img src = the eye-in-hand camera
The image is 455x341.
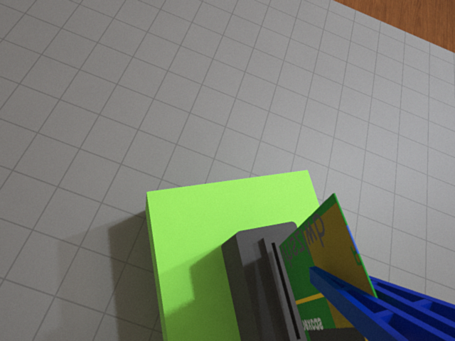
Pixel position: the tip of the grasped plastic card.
(293, 292)
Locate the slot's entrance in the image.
(285, 288)
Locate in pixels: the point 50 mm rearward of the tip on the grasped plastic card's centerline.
(324, 279)
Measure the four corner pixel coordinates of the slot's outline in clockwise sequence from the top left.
(271, 243), (274, 242), (300, 338), (297, 339)
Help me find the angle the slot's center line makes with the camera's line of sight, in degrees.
23°
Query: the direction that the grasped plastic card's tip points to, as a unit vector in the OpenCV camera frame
[-0.09, 0.46, 0.88]
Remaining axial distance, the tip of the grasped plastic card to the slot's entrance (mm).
8.2 mm
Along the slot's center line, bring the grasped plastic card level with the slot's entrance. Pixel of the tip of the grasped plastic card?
(287, 292)
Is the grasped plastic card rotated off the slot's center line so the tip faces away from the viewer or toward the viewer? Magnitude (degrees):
Away, 7°
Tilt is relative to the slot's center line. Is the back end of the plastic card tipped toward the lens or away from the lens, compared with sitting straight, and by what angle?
Toward the lens, 7°
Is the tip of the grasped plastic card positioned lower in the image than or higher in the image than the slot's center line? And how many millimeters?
Lower, 2.4 mm
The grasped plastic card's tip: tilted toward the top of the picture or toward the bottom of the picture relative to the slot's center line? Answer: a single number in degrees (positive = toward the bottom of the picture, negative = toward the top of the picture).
5
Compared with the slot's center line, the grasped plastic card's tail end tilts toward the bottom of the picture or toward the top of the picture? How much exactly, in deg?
Up, 5°
